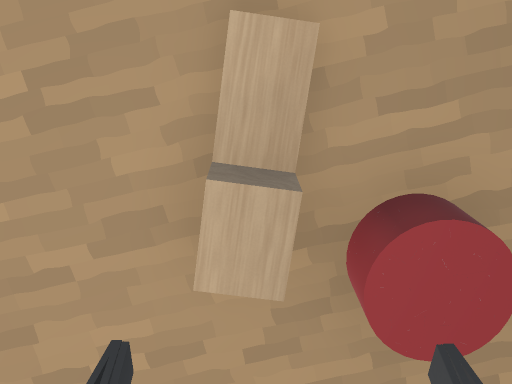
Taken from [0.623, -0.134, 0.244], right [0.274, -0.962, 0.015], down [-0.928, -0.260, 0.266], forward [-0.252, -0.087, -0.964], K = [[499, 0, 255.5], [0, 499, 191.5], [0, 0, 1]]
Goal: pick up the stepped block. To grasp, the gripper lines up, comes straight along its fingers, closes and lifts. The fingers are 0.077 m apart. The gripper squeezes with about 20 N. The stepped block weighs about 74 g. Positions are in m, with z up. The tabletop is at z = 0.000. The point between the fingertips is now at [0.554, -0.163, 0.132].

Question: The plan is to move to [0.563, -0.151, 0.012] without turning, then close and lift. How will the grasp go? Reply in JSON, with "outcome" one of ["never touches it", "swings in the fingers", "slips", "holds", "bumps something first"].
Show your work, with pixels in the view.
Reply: Open fingertips: [168, 188] and [328, 191]
Their height above the table: 0.012 m
Way in: clear.
The fingers overlap it by 0.037 m from their tips.
Width at the pads: 0.041 m
Once gripped, the pads press on it about 5° from head-on.
Weight: about 74 g
Center of mass: [250, 191]
The pads can hold that.
Answer: {"outcome": "holds"}

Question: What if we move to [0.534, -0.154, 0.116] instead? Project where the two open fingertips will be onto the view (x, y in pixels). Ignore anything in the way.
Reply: [100, 376] and [362, 378]

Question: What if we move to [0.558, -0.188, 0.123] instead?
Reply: [232, 345] and [511, 348]
